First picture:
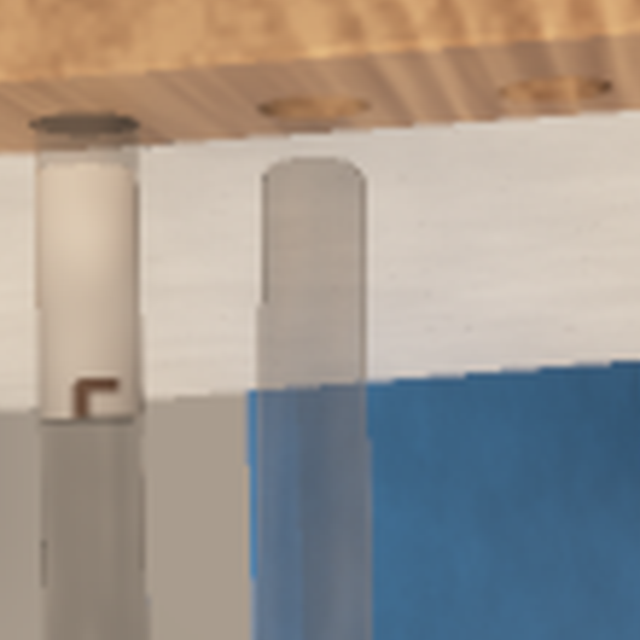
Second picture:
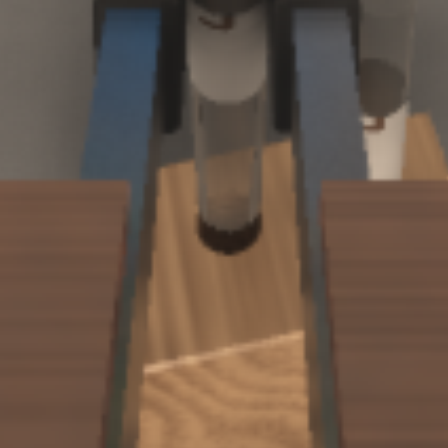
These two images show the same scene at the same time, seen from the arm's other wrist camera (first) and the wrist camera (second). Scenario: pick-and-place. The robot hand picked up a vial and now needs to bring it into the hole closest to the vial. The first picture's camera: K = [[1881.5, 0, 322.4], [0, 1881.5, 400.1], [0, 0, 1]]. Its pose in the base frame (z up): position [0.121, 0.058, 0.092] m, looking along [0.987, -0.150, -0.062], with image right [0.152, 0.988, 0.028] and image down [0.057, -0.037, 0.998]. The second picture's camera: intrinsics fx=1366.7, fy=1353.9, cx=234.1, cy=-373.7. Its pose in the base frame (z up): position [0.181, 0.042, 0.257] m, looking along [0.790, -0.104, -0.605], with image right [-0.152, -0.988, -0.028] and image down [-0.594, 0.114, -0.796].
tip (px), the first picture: (313, 173)
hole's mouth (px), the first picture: (314, 107)
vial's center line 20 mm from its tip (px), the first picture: (313, 380)
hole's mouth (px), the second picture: (229, 222)
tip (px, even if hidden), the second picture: (229, 200)
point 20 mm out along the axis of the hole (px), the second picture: (224, 150)
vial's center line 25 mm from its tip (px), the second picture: (228, 135)
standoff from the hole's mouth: 6 mm
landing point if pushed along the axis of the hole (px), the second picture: (230, 222)
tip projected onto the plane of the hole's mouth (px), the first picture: (312, 108)
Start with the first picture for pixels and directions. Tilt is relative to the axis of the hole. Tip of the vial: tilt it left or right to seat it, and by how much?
Left by 2°
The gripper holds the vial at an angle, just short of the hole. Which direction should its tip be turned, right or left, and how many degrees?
Left, 2 degrees
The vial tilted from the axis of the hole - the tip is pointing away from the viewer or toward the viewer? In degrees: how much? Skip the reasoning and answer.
10 degrees away
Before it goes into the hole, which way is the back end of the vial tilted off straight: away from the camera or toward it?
The back end is tilted 10° toward the camera.
